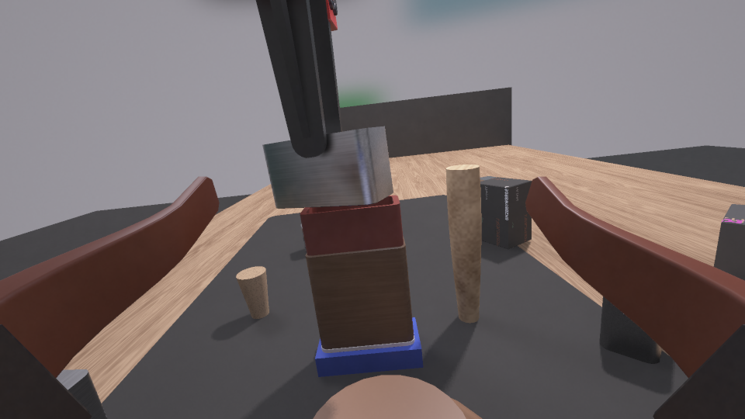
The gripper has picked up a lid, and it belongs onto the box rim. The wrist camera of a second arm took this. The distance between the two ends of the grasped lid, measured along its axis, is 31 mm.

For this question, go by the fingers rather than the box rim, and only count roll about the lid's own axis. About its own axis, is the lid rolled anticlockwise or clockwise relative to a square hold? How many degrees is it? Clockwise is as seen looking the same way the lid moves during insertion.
20° clockwise
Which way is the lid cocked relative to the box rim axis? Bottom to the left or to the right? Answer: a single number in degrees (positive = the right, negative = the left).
2
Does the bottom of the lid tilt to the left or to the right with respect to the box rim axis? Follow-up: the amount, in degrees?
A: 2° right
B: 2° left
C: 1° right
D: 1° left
A
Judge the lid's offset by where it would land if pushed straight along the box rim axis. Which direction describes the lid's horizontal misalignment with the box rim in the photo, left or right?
Left
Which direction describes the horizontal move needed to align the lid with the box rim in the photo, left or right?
Right
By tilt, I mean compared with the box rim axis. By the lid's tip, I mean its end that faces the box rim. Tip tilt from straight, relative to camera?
2° toward the camera.
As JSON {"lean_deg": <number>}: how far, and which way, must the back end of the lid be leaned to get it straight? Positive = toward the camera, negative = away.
{"lean_deg": 2}
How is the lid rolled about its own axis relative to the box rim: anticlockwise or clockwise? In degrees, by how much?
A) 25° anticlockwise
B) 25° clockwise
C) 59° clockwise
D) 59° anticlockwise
B
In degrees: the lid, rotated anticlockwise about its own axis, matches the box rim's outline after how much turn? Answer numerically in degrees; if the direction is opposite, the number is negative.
25
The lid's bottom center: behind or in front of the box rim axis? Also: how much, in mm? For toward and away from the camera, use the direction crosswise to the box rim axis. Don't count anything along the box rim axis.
Can't tell exactly from this view: somewhere between 17.0 mm in front and 7.0 mm in front. I'd look again from closer, or from another side.
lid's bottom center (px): [333, 200]
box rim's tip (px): [350, 204]
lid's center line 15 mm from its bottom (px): [328, 170]
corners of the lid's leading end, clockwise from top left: [271, 209], [303, 196], [397, 191], [374, 205]
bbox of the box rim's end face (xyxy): [298, 194, 400, 215]
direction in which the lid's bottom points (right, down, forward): [0.14, 0.97, 0.22]
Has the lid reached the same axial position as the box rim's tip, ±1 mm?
no
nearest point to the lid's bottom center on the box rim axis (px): [349, 192]
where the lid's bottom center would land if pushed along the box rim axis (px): [335, 213]
